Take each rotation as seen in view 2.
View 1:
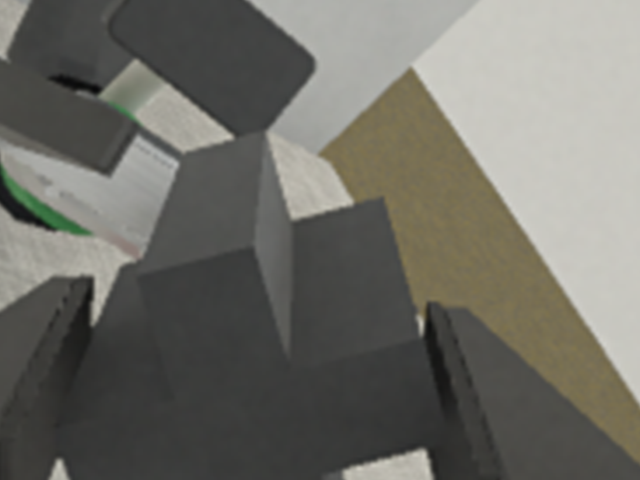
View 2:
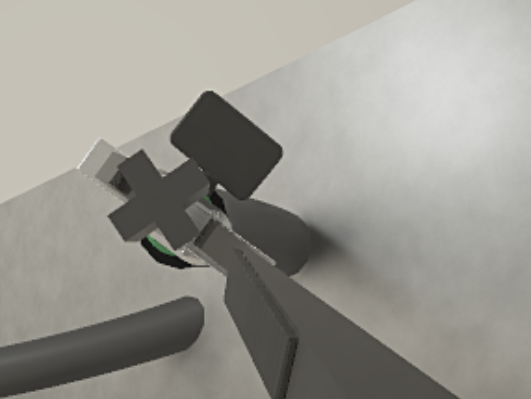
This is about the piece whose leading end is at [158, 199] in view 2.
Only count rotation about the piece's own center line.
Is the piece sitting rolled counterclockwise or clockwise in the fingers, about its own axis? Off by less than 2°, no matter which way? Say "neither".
Clockwise
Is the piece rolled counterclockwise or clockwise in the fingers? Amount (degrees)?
Clockwise, 20°
